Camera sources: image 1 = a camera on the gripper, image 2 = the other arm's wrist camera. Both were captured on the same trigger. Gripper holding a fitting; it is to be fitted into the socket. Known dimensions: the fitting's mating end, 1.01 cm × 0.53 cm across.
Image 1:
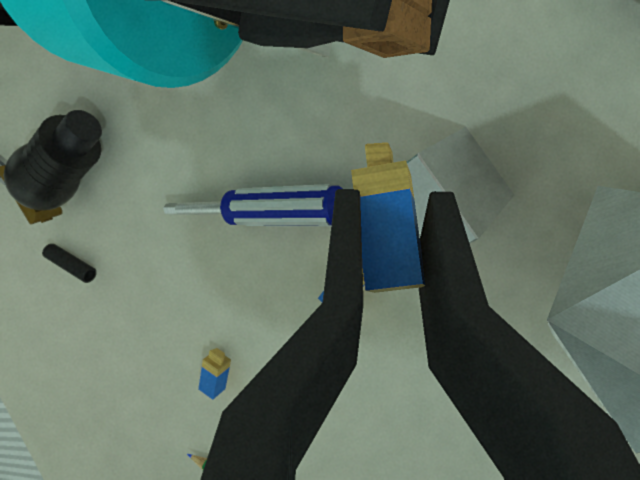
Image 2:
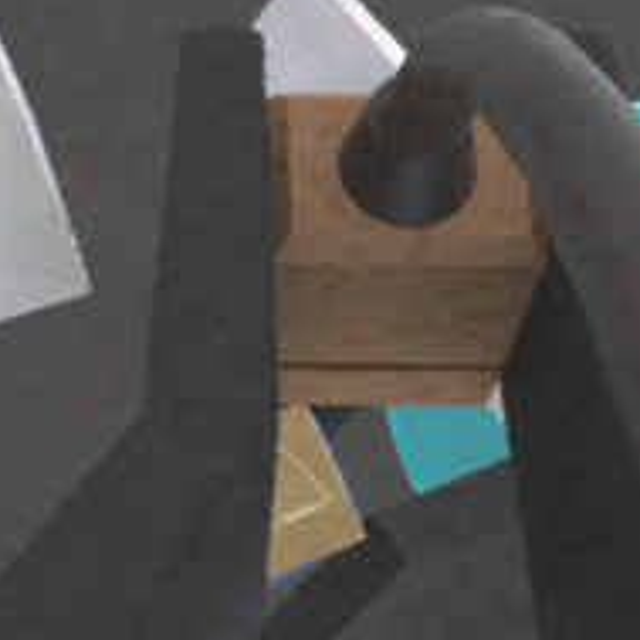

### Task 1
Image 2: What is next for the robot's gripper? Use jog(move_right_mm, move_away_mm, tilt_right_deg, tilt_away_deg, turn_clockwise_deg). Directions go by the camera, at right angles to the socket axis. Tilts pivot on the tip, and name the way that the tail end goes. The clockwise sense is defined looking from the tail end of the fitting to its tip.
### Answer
jog(5.7, 6.6, -5, -17, -23)
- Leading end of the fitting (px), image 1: [379, 148]
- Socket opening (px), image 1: [387, 47]
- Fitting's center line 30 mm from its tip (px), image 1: [395, 279]
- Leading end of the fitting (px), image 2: [258, 493]
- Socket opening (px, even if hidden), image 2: [367, 330]
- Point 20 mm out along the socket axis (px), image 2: [343, 431]
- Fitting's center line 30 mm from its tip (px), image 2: [287, 511]
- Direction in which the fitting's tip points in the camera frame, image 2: [-0.15, -0.26, -0.95]
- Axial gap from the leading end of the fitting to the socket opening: 20.2 mm
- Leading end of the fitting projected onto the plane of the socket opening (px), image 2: [272, 398]
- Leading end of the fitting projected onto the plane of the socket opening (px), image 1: [382, 57]

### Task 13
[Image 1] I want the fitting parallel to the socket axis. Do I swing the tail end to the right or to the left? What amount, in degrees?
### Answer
Left, 9 degrees

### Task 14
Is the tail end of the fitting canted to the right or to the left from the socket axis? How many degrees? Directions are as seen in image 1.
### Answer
Right, 9 degrees
